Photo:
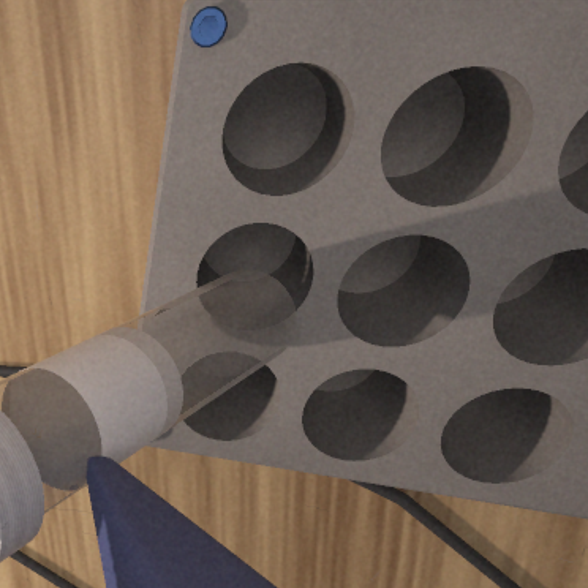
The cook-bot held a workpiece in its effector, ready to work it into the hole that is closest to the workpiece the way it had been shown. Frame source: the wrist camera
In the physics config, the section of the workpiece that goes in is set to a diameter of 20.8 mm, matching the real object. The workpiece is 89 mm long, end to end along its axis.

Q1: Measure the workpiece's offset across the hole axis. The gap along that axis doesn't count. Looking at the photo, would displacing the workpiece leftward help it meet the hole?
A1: No
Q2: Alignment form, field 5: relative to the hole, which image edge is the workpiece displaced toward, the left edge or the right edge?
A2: Left edge
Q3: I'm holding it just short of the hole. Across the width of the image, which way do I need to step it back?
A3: To the right.
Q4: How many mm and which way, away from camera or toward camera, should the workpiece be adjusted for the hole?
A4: 7 mm toward the camera.
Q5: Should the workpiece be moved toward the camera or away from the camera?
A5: toward the camera
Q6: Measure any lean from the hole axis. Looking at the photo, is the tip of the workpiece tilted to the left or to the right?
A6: To the right.
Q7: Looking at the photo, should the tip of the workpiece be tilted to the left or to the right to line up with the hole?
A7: To the left.
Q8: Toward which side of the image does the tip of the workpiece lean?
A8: Right
